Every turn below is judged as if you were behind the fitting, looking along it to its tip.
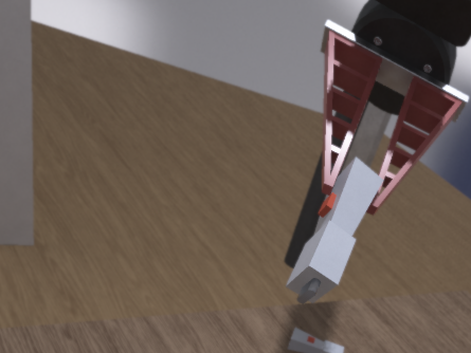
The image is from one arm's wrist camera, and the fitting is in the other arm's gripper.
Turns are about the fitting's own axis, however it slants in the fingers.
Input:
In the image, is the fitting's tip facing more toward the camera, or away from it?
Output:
Toward
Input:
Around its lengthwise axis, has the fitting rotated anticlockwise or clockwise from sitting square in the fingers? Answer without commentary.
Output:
Anticlockwise
